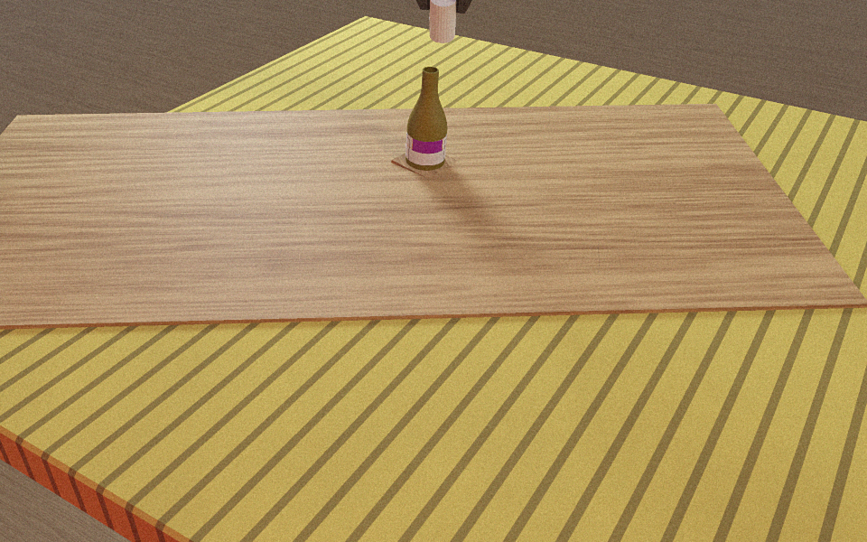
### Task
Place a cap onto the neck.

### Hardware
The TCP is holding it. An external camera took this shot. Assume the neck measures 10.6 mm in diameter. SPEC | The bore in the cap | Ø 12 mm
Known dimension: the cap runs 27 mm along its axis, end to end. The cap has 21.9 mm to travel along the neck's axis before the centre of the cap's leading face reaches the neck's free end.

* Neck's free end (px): (430, 69)
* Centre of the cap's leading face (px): (442, 35)
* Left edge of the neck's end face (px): (422, 69)
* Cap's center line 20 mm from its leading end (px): (443, 7)
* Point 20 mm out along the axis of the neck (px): (432, 39)
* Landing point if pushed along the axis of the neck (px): (439, 68)

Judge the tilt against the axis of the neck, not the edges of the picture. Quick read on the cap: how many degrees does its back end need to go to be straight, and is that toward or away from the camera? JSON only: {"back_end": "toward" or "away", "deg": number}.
{"back_end": "away", "deg": 16}

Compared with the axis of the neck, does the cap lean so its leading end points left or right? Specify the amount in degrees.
Right, 2 deg

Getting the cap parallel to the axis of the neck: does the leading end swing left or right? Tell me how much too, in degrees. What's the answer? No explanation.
Left, 2 deg
